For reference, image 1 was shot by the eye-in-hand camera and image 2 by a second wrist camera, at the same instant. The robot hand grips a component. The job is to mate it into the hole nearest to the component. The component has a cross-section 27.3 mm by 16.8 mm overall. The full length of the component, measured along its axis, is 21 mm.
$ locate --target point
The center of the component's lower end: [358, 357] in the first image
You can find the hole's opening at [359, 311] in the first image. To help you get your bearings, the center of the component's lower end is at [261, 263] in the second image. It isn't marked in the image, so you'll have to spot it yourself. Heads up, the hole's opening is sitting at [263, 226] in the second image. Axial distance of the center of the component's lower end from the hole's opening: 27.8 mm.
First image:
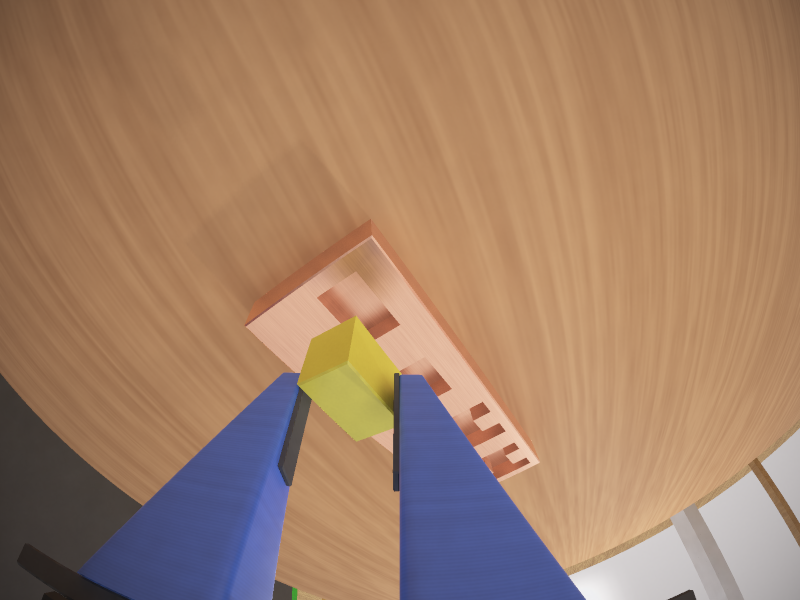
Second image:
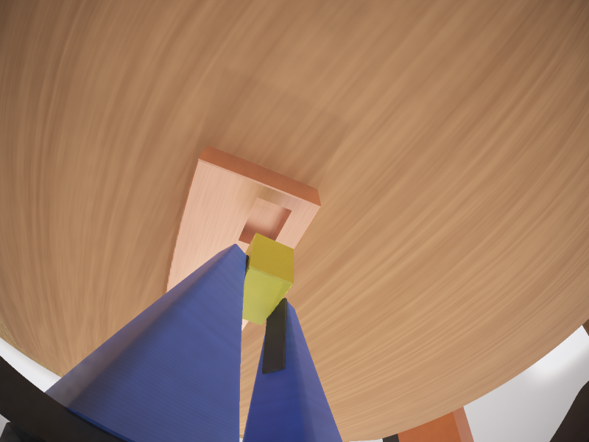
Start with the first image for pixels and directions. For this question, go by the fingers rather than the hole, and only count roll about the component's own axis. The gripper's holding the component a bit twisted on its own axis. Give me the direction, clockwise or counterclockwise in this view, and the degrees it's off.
Counterclockwise, 31°
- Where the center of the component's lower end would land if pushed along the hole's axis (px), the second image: [264, 225]
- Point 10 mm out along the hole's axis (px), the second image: [262, 238]
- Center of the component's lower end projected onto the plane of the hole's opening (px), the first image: [358, 310]
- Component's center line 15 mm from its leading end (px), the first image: [354, 390]
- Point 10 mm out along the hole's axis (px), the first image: [359, 326]

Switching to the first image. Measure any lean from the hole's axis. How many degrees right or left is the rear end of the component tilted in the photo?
5° left.

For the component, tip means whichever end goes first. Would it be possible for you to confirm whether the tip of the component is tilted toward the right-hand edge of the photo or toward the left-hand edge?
It is tilted toward the right-hand edge.
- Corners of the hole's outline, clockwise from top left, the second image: [257, 197], [292, 210], [269, 251], [238, 240]
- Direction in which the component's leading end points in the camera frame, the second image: [0.00, -0.50, 0.87]

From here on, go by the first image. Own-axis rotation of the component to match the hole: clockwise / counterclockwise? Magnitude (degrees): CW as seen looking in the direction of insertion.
3° counterclockwise
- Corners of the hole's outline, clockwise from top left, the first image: [316, 297], [356, 271], [400, 324], [362, 347]
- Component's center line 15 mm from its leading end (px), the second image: [257, 287]

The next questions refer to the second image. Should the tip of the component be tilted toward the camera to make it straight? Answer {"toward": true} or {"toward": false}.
{"toward": true}

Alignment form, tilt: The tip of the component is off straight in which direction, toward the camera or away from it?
The tip is off straight by 5° away from the camera.
